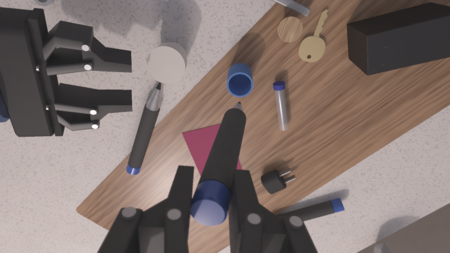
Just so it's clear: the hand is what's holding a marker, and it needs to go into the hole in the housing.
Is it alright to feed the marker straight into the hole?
No. Swing the marker's back end 6° to the right and 4° further from the camera, pivoting on its leading end. Then push it straight in.
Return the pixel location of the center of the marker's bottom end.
(239,102)
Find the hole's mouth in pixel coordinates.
(239,85)
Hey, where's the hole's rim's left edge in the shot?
(228,85)
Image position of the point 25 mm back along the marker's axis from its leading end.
(236,114)
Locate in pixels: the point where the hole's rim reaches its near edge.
(239,74)
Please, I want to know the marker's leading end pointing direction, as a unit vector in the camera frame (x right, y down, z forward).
[0.15, -0.45, 0.88]
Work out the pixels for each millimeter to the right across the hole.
1.1
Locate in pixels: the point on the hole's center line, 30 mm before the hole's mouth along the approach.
(239,98)
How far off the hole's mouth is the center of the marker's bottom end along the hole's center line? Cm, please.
Can't tell exactly from this far: probably 1.9 to 4.7 cm. A closer look would settle it.
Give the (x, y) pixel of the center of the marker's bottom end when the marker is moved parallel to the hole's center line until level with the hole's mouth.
(239,84)
